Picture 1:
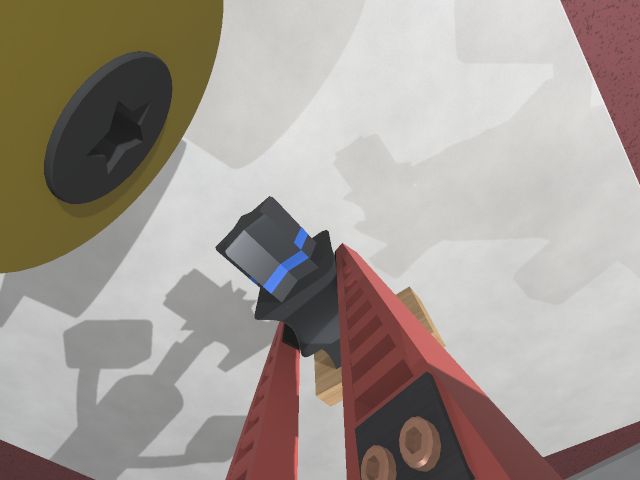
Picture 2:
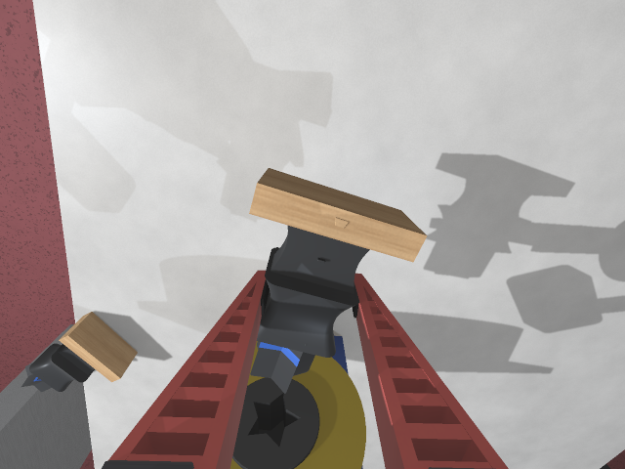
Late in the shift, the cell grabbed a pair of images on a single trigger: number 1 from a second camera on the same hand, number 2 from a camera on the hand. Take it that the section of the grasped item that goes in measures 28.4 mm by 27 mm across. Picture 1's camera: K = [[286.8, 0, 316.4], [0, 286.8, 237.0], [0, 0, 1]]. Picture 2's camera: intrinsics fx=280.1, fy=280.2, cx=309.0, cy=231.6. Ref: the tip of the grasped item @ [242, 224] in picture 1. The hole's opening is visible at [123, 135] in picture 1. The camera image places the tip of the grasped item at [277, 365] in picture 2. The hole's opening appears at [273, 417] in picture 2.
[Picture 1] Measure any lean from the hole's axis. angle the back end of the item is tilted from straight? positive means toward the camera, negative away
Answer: -10°
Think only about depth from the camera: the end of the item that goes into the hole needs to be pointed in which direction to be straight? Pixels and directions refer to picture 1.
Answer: Away from the camera
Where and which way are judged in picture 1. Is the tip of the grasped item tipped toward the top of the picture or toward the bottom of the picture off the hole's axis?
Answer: Up
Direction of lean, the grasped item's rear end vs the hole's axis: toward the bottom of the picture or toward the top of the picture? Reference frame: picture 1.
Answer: Down
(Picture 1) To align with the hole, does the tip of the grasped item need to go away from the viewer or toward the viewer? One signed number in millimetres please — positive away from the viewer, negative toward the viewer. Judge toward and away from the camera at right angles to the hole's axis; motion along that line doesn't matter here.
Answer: 1.4
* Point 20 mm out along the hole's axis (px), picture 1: [182, 172]
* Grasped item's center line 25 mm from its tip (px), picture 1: [290, 269]
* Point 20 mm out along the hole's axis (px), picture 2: [272, 394]
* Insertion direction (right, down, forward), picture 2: [-0.04, 0.90, 0.43]
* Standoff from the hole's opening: 45.5 mm
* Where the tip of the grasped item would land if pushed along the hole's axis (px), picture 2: [278, 423]
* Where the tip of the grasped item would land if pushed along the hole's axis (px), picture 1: [113, 145]
